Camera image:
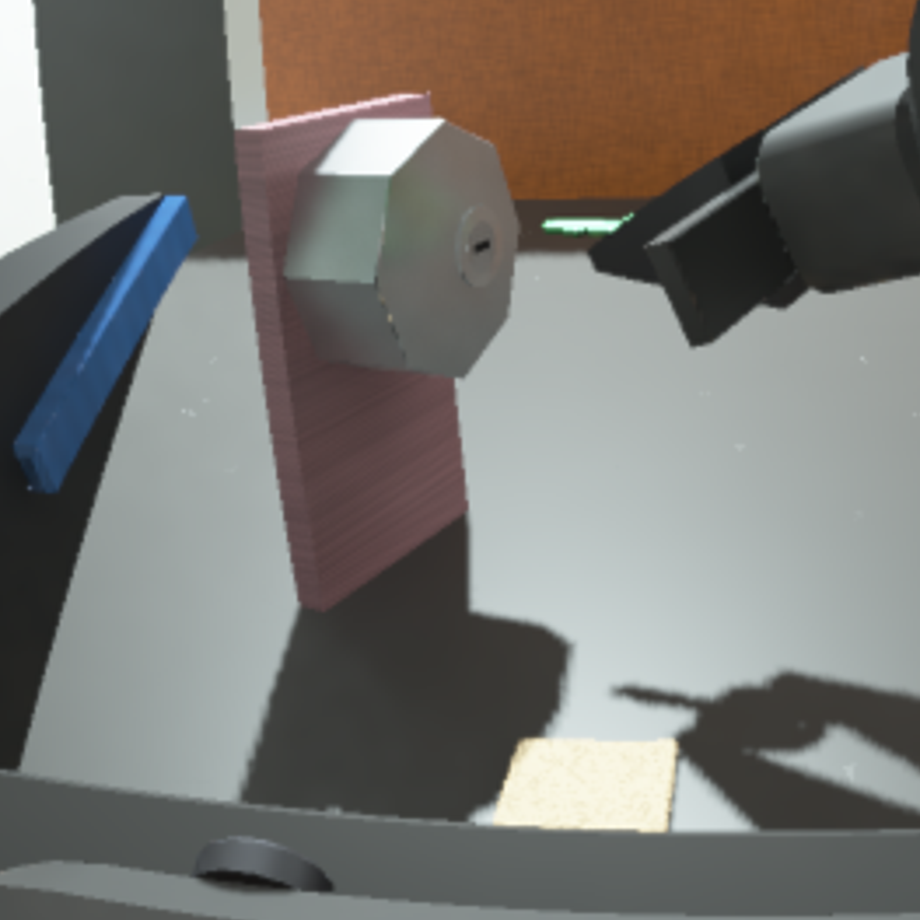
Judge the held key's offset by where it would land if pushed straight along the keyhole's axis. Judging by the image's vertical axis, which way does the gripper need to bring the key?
Down
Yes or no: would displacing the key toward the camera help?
Yes
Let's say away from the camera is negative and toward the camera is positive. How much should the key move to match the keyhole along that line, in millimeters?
+7.1 mm
